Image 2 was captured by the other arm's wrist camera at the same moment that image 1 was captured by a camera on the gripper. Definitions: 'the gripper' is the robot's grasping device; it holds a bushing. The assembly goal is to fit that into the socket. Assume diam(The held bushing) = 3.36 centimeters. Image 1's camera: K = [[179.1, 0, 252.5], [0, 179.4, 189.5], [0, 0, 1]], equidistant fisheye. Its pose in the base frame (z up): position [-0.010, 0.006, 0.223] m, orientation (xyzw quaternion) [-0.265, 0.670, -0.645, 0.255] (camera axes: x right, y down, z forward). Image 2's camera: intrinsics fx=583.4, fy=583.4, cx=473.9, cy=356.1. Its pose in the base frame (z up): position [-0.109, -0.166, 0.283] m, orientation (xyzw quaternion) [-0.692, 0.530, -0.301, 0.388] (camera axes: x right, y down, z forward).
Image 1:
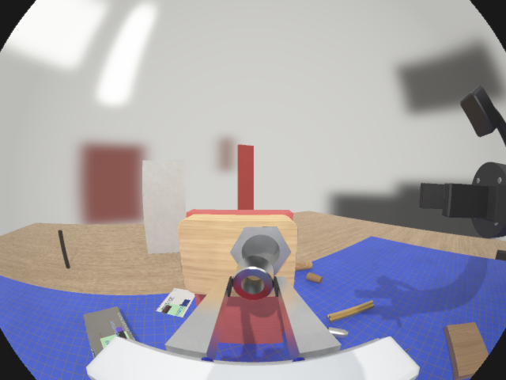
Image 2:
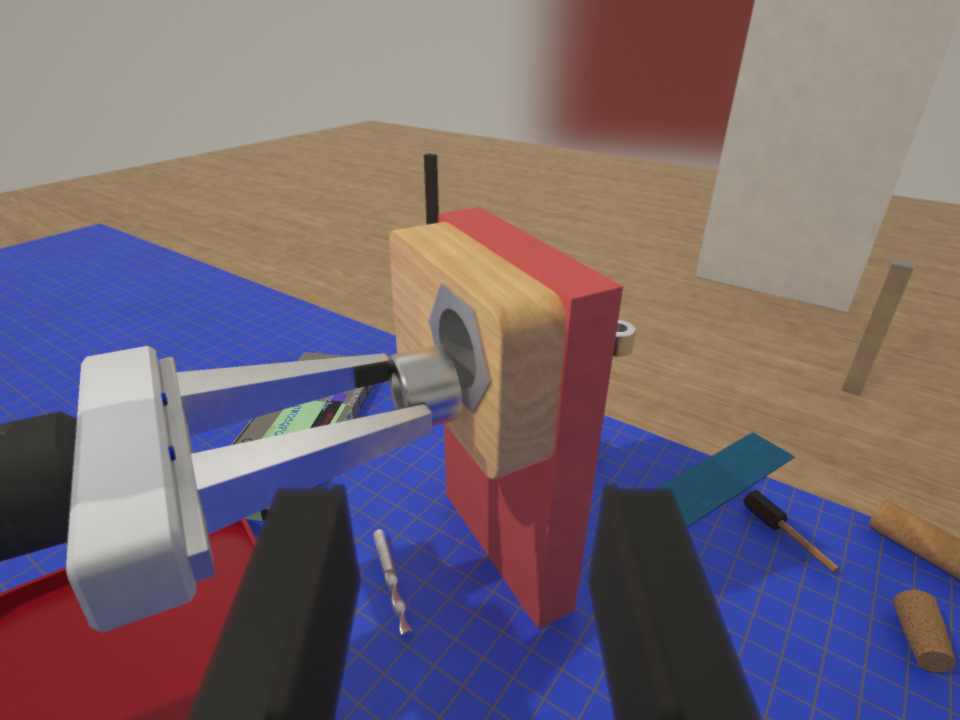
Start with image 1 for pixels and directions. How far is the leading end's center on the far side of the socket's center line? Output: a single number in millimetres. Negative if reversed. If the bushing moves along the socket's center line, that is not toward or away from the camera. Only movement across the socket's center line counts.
18
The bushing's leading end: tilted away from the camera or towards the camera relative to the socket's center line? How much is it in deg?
1.2 deg towards
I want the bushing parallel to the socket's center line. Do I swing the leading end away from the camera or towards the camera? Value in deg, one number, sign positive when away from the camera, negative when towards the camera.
1.2
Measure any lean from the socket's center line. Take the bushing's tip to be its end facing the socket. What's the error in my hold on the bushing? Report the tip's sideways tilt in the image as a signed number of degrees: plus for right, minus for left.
5.4°
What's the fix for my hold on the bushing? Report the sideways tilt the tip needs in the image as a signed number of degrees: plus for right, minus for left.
-5.4°
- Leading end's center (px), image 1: (254, 272)
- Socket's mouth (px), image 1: (260, 252)
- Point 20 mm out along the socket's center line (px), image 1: (261, 262)
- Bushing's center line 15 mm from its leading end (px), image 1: (253, 280)
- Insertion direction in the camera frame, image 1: [0.00, -0.04, 1.00]
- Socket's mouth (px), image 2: (456, 349)
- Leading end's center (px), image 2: (447, 382)
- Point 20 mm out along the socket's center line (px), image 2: (410, 361)
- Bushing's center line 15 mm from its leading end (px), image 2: (414, 390)
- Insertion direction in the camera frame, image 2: [0.88, -0.24, 0.41]
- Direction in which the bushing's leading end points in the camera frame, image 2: [0.92, -0.22, 0.32]
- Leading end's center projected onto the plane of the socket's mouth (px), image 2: (451, 380)
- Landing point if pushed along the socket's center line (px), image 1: (254, 271)
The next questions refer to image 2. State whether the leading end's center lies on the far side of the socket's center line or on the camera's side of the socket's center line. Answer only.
Far side
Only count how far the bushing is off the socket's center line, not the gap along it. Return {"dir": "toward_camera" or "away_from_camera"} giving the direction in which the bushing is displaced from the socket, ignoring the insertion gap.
{"dir": "away_from_camera"}
